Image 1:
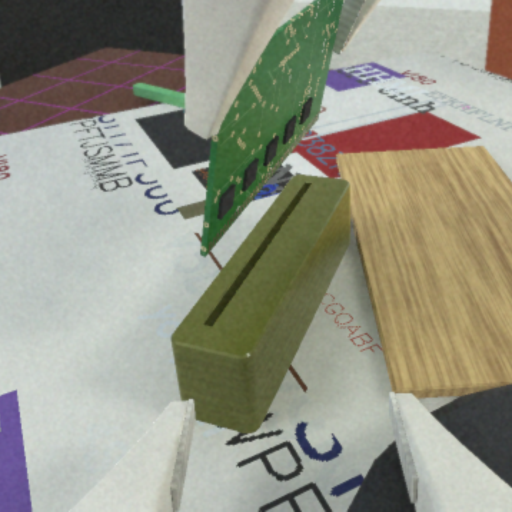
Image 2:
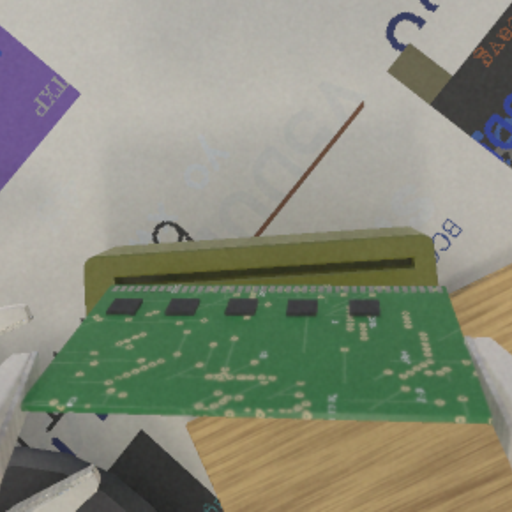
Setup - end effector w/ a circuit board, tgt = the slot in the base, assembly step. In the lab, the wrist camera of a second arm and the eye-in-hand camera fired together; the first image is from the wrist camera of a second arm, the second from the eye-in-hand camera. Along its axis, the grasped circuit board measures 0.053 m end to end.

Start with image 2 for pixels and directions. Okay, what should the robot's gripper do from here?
Swing the circuit board's back end 4° to the right and 14° toward the top of the picture, pivoting on its leading end. Turn it 2° anticlockwise, as seen from its back end. Move the circuit board 4 mm to the left and 1 mm toward the top of the picture. Then guide it straight in.
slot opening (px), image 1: (266, 240)
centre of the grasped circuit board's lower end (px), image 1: (269, 176)
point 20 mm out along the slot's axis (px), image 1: (262, 185)
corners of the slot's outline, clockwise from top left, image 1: (304, 182), (310, 183), (213, 323), (204, 321)
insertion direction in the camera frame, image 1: [0.05, 0.90, 0.44]
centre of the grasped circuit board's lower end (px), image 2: (272, 288)
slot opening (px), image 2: (262, 272)
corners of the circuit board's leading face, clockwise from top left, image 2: (118, 285), (436, 285), (437, 291), (118, 291)
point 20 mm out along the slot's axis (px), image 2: (258, 284)
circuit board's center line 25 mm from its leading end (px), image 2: (261, 337)
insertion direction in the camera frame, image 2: [0.07, 0.11, 0.99]
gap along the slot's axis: 22 mm
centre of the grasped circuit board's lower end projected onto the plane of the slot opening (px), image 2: (275, 275)
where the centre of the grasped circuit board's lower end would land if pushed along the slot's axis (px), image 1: (273, 235)

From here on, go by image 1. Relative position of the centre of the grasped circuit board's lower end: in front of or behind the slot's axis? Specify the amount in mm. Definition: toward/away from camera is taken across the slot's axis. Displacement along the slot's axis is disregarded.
3 mm behind

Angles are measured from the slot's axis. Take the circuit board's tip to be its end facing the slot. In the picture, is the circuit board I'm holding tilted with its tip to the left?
Yes

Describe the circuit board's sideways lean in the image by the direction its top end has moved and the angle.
Right, 11°

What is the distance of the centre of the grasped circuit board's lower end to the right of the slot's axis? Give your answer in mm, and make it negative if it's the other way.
2
